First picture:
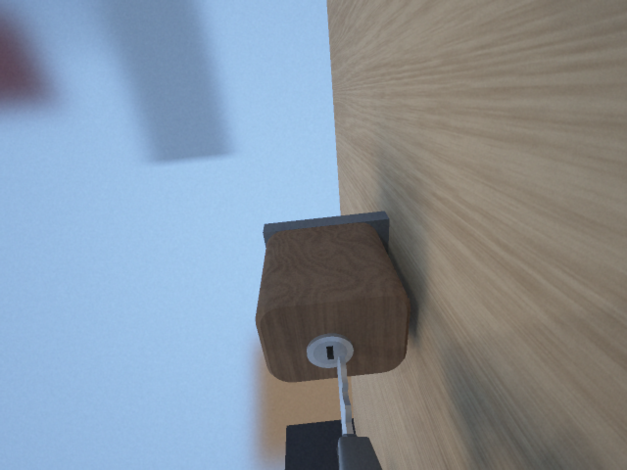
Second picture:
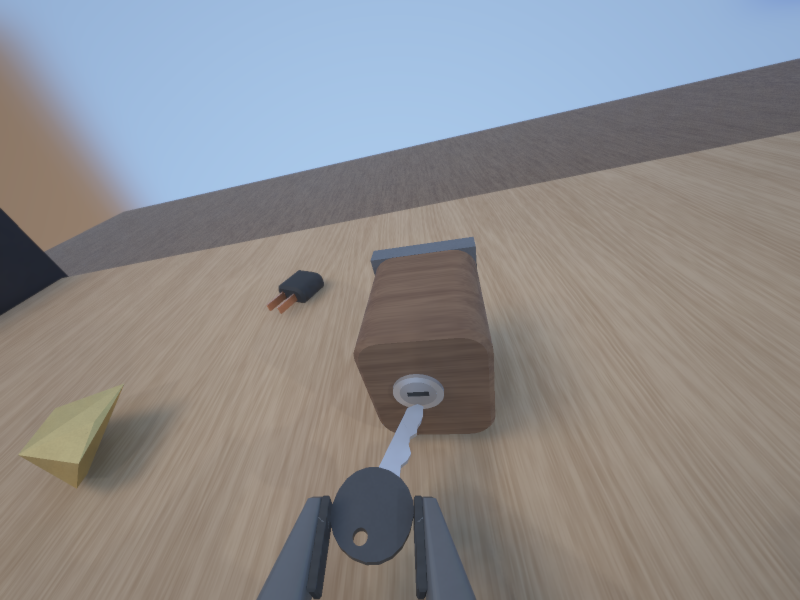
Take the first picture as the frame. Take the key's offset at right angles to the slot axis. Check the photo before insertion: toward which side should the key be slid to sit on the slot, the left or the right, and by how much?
The left, 4 mm
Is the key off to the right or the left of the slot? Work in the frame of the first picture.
It's off to the right.
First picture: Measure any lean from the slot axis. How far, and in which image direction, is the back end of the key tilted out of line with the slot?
3° to the left
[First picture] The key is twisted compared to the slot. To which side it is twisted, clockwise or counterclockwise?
Clockwise
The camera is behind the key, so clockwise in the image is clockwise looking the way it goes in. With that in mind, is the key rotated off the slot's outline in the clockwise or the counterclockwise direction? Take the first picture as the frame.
It's rotated off in the clockwise direction.
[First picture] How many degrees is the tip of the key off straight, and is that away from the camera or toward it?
19°, toward the camera
